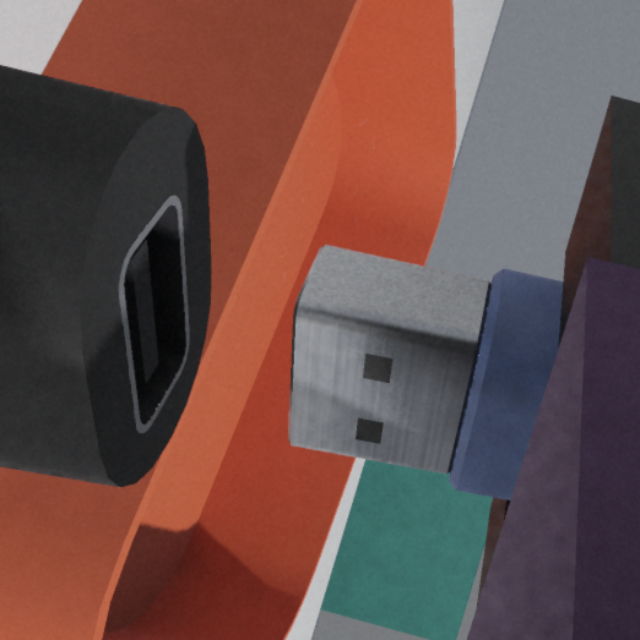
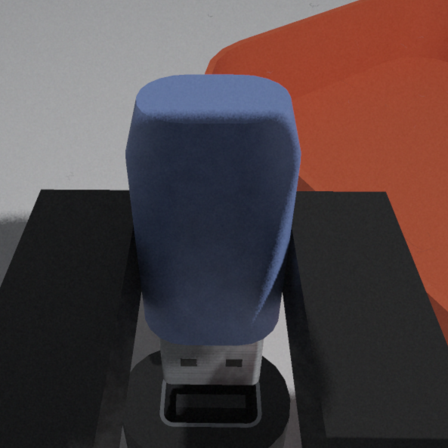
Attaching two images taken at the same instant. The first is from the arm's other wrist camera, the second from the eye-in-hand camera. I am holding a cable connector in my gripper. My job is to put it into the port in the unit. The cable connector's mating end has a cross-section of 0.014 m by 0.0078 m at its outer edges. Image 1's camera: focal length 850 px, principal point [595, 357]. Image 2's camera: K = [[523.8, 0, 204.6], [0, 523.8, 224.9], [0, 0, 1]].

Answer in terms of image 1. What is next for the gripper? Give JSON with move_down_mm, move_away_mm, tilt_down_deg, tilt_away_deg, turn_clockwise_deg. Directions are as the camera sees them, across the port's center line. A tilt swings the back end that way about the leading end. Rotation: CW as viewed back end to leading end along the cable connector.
{"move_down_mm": 0.0, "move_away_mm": -0.1, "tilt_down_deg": 0, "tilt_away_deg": 0, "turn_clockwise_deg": 0}
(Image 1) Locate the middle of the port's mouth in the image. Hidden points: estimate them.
[158, 317]
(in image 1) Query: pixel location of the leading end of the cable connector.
[304, 347]
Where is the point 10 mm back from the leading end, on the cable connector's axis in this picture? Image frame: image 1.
[445, 375]
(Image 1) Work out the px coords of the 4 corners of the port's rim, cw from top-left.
[176, 194], [187, 355], [141, 434], [120, 268]
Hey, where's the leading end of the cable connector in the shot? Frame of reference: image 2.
[211, 362]
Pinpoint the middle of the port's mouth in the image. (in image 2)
[210, 398]
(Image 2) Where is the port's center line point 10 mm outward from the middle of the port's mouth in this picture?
[211, 362]
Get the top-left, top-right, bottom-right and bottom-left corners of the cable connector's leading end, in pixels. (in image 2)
[166, 340], [256, 341], [260, 386], [162, 384]
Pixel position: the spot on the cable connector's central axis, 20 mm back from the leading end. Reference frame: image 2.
[212, 268]
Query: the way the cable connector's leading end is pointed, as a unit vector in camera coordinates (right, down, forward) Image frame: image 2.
[0.00, 0.75, 0.66]
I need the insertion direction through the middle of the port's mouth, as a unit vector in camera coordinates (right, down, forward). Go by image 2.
[0.00, 0.75, 0.66]
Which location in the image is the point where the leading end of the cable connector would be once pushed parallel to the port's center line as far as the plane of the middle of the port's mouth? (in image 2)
[211, 397]
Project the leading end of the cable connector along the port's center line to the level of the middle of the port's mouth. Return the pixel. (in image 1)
[158, 317]
